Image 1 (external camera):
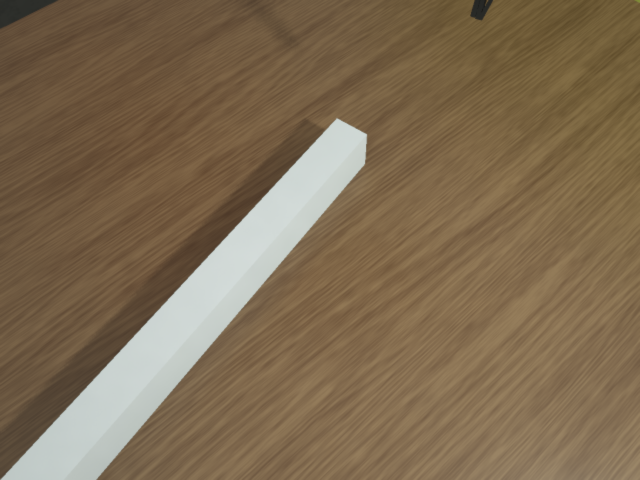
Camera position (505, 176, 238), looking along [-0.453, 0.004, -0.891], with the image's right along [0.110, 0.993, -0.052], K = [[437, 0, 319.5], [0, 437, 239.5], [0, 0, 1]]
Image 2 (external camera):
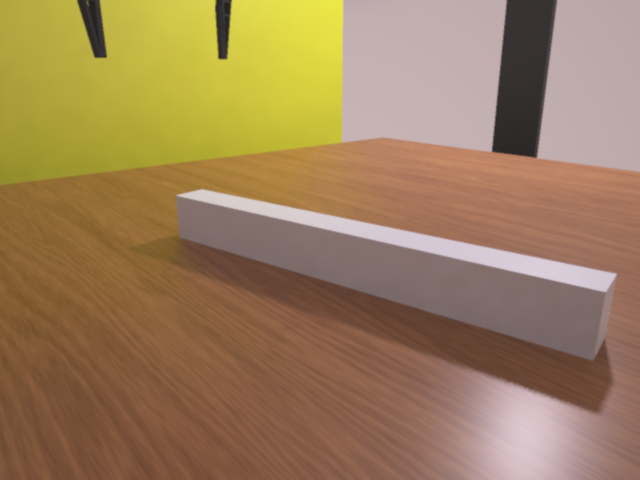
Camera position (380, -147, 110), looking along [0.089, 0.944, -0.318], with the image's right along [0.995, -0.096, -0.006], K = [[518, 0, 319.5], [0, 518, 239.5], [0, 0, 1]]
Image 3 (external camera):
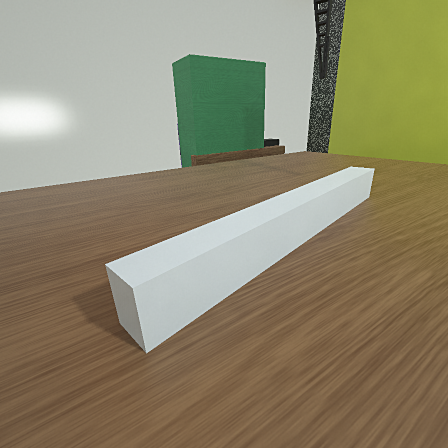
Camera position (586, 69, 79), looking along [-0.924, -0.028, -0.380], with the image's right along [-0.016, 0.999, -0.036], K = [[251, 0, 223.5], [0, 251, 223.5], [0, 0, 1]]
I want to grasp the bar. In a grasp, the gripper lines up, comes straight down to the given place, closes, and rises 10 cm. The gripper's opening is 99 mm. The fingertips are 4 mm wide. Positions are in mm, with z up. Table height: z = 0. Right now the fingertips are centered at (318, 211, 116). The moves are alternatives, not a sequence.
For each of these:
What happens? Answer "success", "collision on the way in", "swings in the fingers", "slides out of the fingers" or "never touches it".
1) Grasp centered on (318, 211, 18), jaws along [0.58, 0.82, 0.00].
never touches it
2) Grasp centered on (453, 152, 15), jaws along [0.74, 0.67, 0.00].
collision on the way in
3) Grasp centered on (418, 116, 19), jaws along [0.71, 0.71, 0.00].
success
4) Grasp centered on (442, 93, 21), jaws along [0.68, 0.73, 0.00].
success
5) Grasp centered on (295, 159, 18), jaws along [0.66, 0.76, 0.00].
collision on the way in
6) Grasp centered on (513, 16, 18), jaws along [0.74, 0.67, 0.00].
never touches it
